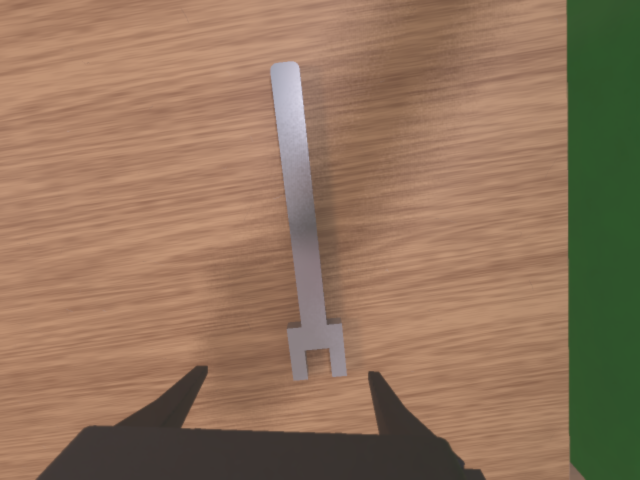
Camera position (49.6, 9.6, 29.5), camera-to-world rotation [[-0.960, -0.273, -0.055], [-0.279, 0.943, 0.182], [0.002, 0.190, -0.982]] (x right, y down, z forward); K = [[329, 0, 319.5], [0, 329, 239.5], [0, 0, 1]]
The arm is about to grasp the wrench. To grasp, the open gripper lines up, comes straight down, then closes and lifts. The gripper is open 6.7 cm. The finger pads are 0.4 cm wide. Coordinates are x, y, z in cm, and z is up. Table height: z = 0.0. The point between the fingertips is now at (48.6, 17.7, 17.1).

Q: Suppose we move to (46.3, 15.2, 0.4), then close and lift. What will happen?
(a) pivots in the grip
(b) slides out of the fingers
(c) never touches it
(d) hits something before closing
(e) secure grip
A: d

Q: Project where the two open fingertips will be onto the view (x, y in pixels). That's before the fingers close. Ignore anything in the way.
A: (300, 245) and (374, 248)

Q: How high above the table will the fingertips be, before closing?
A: 0.4 cm

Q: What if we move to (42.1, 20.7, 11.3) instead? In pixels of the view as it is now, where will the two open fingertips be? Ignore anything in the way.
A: (331, 384) and (439, 388)

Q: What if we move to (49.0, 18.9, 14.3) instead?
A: (212, 355) and (344, 360)

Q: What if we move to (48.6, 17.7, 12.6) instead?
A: (234, 322) and (356, 326)

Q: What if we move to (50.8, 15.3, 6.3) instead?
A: (235, 246) and (328, 250)

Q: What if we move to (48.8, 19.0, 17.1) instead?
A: (195, 395) and (353, 400)

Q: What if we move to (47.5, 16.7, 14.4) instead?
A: (252, 326) and (388, 330)

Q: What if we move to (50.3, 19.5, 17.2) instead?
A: (157, 398) and (316, 403)

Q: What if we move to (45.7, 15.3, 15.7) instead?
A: (291, 321) and (439, 326)
